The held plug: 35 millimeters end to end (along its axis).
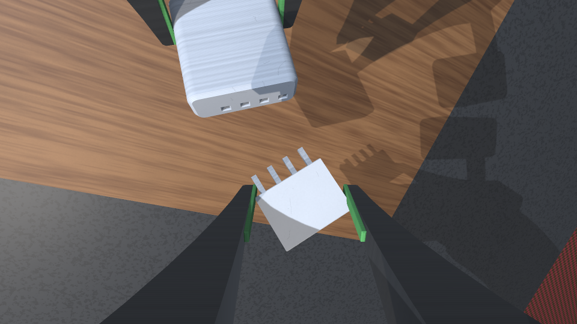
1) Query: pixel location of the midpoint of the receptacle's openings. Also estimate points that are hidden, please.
x=254, y=102
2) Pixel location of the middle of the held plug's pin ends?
x=276, y=162
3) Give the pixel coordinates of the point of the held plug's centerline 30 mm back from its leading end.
x=313, y=220
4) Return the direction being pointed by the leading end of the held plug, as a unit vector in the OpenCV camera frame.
[-0.53, -0.83, 0.17]
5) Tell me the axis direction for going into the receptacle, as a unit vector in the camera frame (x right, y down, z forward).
[-0.25, -0.94, 0.22]
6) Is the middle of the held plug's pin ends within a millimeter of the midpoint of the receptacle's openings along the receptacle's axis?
No
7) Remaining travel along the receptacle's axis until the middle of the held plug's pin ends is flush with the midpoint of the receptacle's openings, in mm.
23.5 mm
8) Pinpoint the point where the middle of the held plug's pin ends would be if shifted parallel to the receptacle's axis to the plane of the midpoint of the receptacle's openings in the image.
x=264, y=114
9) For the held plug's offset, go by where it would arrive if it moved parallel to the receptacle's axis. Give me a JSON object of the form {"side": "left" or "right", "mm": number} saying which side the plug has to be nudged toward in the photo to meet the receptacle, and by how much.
{"side": "left", "mm": 2.9}
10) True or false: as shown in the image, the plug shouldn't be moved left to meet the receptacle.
False
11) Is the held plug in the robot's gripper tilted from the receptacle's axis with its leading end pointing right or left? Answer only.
Left
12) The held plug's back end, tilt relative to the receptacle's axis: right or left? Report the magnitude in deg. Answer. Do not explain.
Right, 18°
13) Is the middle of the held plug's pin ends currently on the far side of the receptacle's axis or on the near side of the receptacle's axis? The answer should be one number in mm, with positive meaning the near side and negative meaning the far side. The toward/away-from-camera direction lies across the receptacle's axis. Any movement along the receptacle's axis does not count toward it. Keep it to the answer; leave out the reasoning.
-14.9
